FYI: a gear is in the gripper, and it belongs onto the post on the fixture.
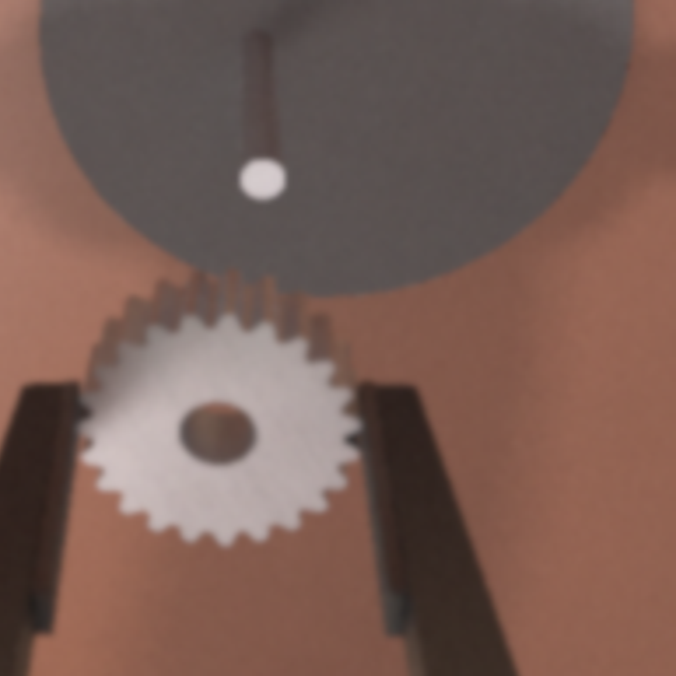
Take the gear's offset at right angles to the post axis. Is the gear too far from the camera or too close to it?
Too close to the camera, by 2.6 mm.
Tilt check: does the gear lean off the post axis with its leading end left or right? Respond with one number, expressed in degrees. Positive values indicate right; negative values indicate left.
3
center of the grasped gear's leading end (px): [221, 383]
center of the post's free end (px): [263, 179]
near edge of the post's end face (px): [262, 160]
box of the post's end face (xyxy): [241, 160, 284, 198]
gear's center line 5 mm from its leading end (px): [219, 409]
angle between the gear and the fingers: 3 degrees
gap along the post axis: 56.2 mm
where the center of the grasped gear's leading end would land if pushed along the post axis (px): [221, 165]
